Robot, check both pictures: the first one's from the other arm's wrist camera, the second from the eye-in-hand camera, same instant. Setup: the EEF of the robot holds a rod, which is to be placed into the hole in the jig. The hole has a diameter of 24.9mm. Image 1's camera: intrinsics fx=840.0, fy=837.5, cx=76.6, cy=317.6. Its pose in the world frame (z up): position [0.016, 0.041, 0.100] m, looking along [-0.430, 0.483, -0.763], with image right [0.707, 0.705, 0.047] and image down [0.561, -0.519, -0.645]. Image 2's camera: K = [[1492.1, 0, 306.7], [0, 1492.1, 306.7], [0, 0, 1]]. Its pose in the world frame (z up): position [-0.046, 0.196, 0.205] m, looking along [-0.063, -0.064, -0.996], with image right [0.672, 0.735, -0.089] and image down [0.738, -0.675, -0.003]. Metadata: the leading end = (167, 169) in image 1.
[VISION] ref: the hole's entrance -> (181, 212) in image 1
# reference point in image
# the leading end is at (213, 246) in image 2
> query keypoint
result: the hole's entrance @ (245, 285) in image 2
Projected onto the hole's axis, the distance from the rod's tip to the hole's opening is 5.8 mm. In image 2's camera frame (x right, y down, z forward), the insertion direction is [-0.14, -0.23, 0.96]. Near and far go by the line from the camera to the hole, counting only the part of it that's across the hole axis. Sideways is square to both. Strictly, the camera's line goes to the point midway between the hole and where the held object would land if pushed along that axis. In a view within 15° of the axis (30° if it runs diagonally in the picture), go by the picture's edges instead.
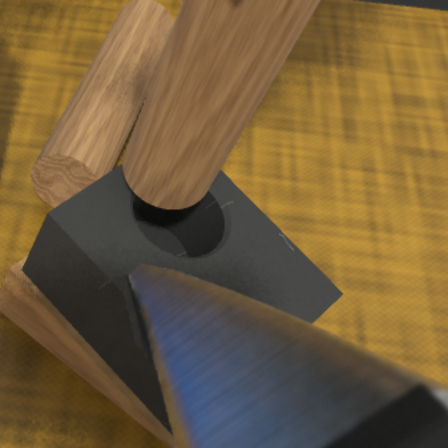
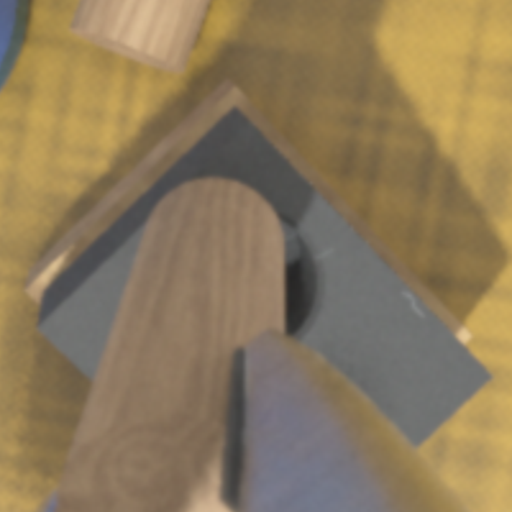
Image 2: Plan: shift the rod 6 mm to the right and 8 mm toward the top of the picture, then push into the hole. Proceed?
No. That move goes the wrong way. Tilt the rod's rear end 7 degrees to the right and 5 degrees toward the top of the picture, pivoting on its leading end. Shift the rod 6 mm to the right and 8 mm toward the bottom of the picture. Then push it straight in.
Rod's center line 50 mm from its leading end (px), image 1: (233, 32)
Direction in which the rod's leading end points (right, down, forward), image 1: [-0.16, 0.37, 0.92]
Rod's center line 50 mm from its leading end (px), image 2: (196, 351)
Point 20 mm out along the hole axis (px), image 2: (257, 313)
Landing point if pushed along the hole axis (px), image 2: (211, 239)
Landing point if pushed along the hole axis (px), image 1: (158, 182)
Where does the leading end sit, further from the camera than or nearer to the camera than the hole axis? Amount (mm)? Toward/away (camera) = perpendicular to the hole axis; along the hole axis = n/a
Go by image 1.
Further, 4 mm
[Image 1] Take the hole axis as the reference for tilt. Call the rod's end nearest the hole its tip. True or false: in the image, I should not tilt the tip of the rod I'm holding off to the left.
False
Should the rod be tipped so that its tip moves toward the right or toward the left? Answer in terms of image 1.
Its tip should move toward the left.
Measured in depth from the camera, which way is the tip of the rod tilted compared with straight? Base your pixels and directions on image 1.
Away from the camera
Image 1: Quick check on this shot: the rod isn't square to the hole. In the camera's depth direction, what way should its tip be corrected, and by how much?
Toward the camera, 8°
